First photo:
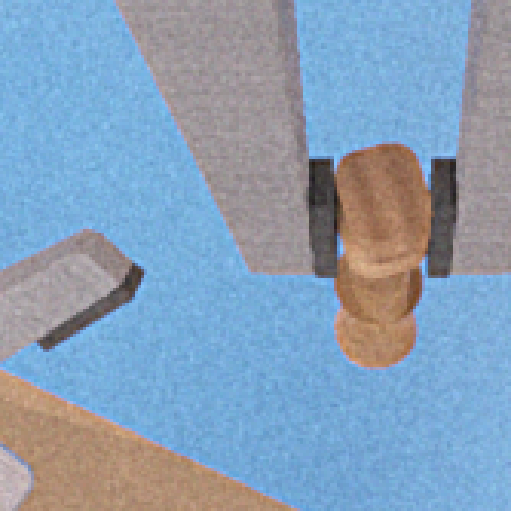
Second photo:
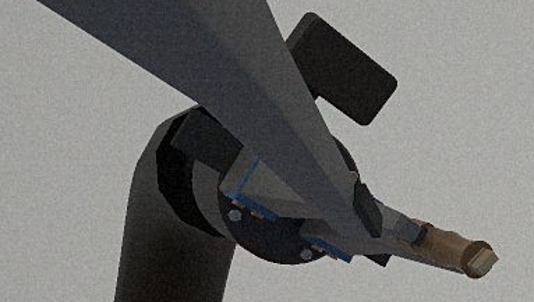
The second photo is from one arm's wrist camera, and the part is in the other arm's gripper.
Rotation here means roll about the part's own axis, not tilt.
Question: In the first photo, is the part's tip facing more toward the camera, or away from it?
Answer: away

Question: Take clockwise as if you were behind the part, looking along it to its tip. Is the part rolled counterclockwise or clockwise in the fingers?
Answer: counterclockwise
